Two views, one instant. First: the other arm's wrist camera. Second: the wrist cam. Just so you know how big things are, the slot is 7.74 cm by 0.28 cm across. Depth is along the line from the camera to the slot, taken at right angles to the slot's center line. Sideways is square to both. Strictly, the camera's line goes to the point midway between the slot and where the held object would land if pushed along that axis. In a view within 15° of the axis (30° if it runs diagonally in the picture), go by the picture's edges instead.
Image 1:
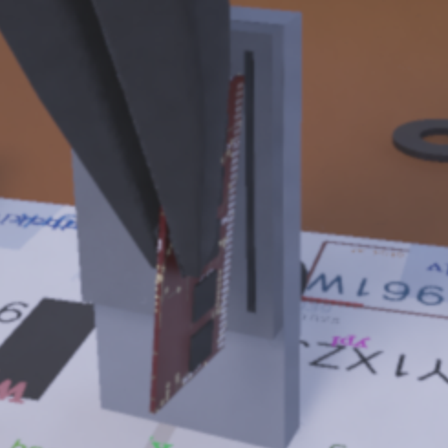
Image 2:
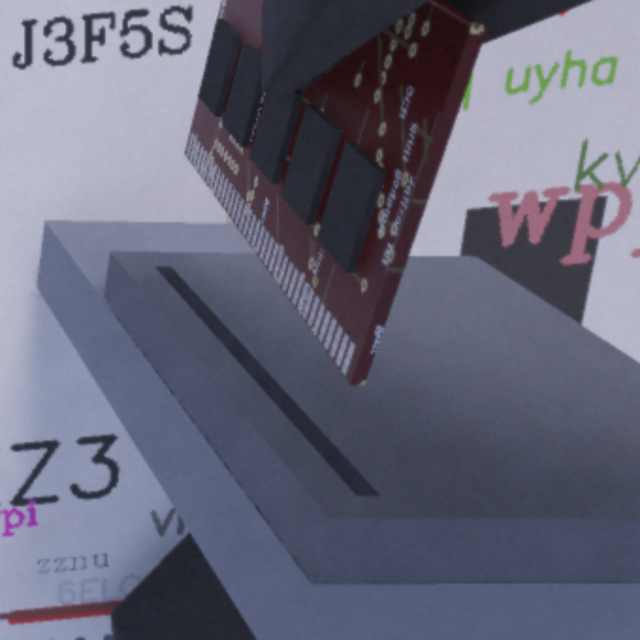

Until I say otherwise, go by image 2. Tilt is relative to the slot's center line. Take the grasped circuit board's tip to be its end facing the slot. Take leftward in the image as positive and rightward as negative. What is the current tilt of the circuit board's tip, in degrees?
4°
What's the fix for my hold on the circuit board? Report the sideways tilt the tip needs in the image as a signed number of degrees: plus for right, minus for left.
4°
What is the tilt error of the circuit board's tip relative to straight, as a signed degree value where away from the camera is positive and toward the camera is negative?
+3°
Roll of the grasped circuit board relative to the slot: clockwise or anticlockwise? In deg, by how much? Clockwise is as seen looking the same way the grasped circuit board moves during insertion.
clockwise, 3°
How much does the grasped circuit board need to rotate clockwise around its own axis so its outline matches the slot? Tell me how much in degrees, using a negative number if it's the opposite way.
-3
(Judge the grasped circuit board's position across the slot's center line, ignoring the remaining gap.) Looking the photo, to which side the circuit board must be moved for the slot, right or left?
Right
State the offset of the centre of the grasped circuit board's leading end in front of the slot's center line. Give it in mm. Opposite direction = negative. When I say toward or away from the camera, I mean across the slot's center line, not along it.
-1.4
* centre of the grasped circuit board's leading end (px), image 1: x=231, y=215
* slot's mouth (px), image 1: x=250, y=186
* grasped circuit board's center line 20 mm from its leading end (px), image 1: x=196, y=241
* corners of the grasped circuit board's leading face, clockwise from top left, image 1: x=238, y=80, x=244, y=81, x=224, y=341, x=219, y=339
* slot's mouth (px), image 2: x=246, y=359
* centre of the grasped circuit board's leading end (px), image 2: x=257, y=250
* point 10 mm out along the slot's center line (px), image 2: x=261, y=289
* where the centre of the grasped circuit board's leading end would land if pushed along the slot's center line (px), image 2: x=237, y=354
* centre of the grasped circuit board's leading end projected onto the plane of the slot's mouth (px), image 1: x=252, y=193
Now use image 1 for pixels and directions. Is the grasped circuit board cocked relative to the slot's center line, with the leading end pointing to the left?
no
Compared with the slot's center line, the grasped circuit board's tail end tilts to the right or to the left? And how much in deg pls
left, 5°
